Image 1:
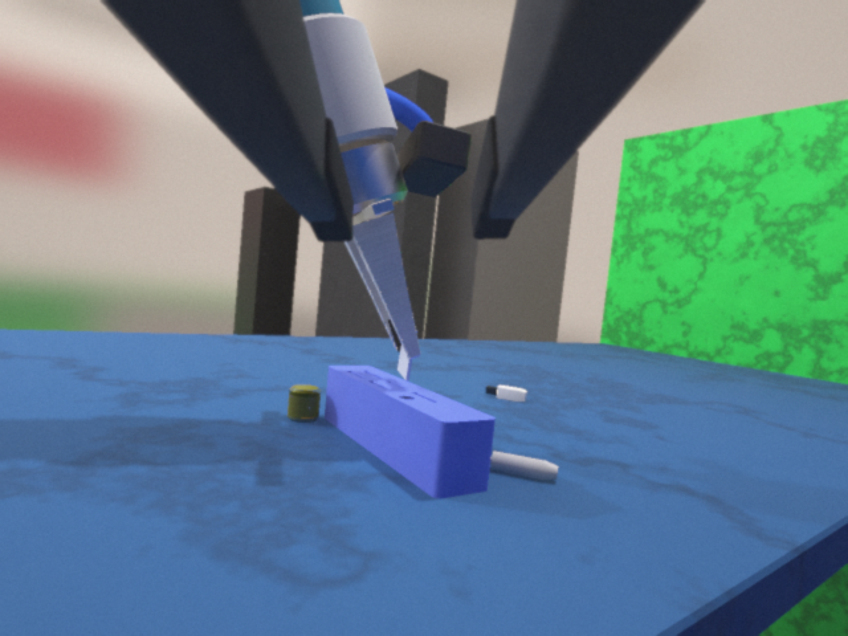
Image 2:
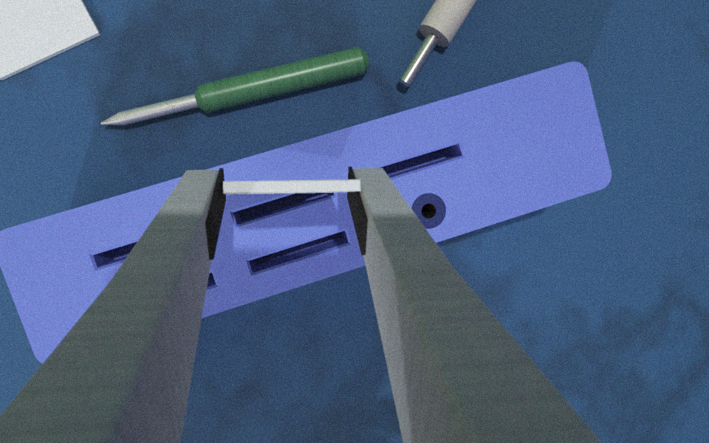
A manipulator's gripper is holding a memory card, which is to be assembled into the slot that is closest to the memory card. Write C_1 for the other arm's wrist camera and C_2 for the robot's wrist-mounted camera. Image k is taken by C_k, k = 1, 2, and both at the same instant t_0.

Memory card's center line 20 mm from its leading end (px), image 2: (287, 187)

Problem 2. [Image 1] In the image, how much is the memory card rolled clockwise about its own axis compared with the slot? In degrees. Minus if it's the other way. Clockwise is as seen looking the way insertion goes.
16
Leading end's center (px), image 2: (278, 189)
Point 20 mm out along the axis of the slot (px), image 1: (399, 353)

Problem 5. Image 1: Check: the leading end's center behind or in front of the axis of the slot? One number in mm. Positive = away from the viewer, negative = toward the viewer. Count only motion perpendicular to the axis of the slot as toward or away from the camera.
2.0
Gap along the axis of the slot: 6.1 mm
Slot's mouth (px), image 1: (396, 384)

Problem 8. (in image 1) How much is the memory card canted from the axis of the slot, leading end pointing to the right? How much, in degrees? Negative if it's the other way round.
-3

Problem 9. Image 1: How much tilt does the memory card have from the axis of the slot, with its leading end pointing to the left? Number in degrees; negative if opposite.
3

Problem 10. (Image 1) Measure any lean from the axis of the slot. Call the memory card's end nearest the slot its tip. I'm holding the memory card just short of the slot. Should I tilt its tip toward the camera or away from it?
Toward the camera.

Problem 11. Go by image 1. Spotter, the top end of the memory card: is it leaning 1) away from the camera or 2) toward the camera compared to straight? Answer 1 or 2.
2

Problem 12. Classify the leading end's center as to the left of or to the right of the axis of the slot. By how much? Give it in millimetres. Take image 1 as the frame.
3.4 mm right

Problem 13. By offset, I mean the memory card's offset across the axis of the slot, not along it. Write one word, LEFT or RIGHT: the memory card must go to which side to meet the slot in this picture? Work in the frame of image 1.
LEFT
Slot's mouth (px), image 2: (284, 203)
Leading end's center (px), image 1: (403, 375)
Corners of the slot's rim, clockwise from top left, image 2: (232, 212), (330, 182), (334, 195), (236, 225)
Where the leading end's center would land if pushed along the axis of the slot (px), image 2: (279, 188)
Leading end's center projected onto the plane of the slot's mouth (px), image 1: (402, 384)
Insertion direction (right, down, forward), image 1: [-0.10, 0.99, 0.06]
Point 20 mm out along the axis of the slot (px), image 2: (283, 208)

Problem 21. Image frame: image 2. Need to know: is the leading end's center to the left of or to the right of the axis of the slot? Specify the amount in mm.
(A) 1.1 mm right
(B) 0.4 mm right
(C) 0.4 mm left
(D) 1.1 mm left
D

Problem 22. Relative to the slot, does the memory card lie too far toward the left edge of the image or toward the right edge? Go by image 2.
It lies too far toward the left edge.

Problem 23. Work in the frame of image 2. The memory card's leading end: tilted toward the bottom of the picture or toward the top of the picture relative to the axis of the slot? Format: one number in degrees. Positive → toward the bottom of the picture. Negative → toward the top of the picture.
2

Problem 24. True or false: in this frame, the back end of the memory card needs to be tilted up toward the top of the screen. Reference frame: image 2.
False

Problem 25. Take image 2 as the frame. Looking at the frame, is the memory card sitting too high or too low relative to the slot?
Too high

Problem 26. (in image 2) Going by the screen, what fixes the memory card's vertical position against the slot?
Bring it lower
